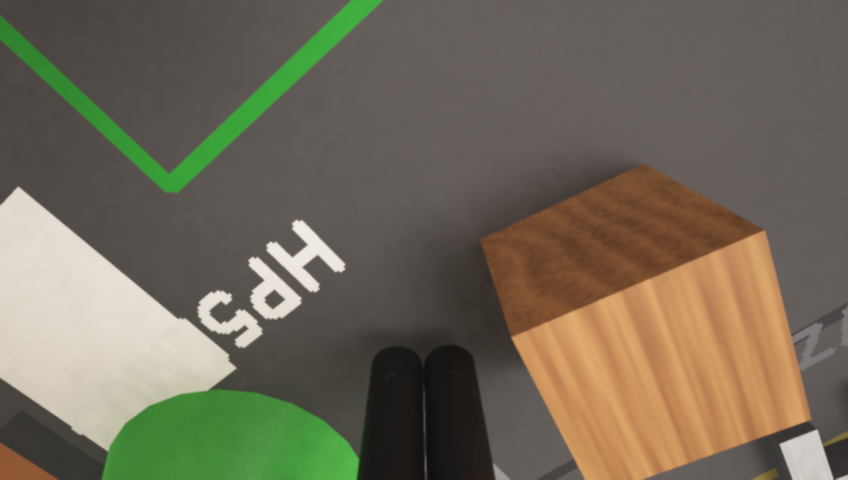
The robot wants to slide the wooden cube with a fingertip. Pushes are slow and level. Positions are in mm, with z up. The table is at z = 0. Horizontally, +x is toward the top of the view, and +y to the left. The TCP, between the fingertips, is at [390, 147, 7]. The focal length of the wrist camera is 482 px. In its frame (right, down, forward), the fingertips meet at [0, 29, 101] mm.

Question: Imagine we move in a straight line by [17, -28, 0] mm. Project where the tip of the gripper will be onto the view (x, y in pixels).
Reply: [567, 306]

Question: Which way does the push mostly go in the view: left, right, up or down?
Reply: right

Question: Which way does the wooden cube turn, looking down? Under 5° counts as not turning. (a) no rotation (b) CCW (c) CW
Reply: a
